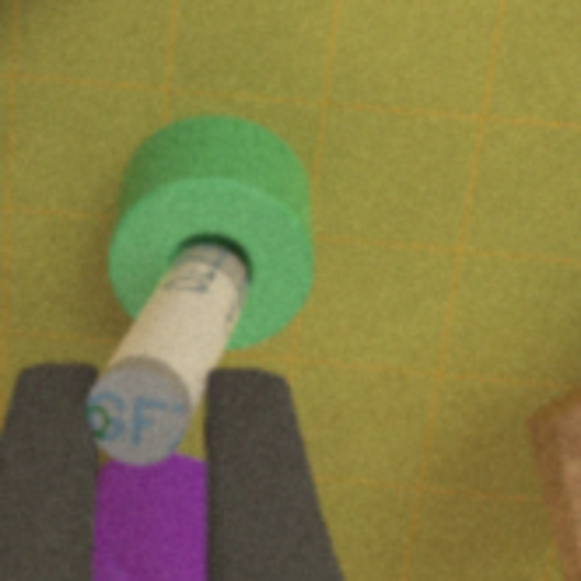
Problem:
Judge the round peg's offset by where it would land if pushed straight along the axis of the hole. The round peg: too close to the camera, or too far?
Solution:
Too close

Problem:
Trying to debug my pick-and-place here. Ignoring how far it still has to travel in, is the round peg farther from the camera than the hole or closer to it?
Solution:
Closer

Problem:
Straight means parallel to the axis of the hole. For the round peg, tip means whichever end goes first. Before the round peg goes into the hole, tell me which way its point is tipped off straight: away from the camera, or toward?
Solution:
Away

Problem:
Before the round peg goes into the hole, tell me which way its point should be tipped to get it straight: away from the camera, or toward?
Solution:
Toward

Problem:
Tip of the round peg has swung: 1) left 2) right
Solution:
2
